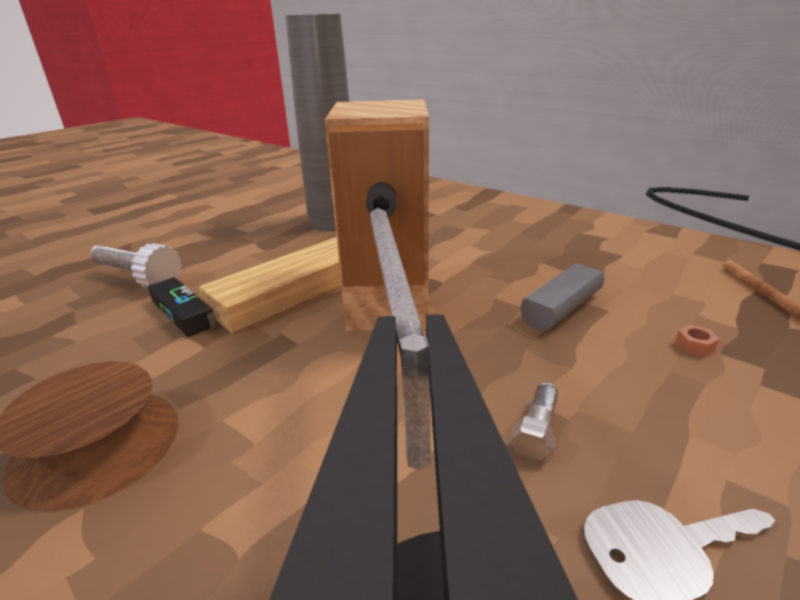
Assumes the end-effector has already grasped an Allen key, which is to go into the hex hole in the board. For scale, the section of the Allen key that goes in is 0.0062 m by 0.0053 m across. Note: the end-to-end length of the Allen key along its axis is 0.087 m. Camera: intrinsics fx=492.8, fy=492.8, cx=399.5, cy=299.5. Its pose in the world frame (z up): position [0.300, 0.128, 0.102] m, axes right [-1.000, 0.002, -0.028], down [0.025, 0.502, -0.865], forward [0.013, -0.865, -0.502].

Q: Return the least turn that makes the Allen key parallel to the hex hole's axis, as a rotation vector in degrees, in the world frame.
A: [-1, 0, -7]
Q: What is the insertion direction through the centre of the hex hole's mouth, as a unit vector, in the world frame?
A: [0.00, -1.00, 0.00]
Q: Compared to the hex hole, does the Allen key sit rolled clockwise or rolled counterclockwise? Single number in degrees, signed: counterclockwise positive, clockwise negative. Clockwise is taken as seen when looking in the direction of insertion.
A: 1
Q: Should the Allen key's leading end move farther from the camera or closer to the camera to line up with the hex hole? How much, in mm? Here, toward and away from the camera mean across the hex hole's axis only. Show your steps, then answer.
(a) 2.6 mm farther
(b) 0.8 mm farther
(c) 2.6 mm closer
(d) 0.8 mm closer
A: Tip at (378, 216), hex hole at (381, 204)
Gap along the axis ≈ 5.1 mm
Pushed straight in, it lands at (378, 211)
Its miss has a component of 7.0 px farther from the camera
Scale that way ≈ 2.69 px/mm
Offset = 7.0 / 2.69 = 2.6 mm
So: c
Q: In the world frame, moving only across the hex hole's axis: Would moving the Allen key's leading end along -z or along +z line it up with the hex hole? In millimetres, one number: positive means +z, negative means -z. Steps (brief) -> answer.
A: Move right ≈ 0.6 mm, along [-0.99, 0.00, -0.14]
Move farther from the camera ≈ -2.6 mm, along [0.14, 0.00, -0.99]
z: 0.6 × -0.14 + -2.6 × -0.99 = 2.5 mm
So: 2.5
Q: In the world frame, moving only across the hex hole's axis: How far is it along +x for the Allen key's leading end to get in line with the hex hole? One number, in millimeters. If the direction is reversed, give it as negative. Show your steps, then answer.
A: Move right ≈ 0.6 mm, along [-0.99, 0.00, -0.14]
Move farther from the camera ≈ -2.6 mm, along [0.14, 0.00, -0.99]
x: 0.6 × -0.99 + -2.6 × 0.14 = -1.0 mm
So: -1.0
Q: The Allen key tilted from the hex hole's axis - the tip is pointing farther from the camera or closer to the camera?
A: Farther
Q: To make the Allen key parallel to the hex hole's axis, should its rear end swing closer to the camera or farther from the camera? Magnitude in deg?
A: Farther, 2°
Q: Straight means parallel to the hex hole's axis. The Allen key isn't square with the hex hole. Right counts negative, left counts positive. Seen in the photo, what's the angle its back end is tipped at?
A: -7°
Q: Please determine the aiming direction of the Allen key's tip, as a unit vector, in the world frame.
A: [0.12, -0.99, -0.02]
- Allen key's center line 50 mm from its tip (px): (394, 280)
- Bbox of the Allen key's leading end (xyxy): [370, 207, 385, 224]
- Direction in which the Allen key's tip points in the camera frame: [-0.13, -0.48, 0.87]
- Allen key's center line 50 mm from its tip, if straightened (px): (371, 284)
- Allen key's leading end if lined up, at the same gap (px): (380, 209)
